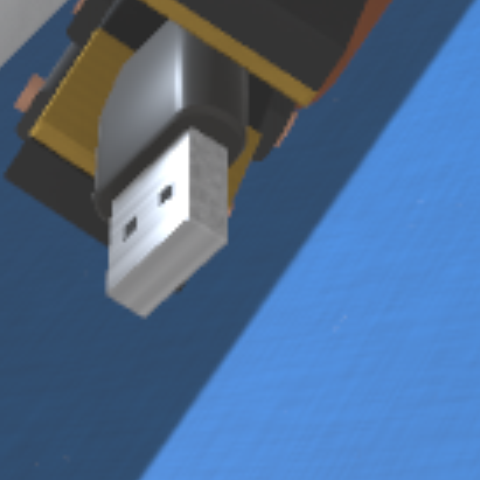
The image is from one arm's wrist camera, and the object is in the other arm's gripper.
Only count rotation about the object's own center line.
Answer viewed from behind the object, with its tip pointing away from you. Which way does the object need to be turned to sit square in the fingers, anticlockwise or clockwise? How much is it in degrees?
Clockwise, 10°

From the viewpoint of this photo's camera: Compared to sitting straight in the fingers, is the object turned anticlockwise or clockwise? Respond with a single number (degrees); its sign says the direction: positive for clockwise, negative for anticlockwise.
+10

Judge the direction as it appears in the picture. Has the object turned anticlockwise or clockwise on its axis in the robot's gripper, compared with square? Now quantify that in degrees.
Clockwise, 10°

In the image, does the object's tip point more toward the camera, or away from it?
Toward
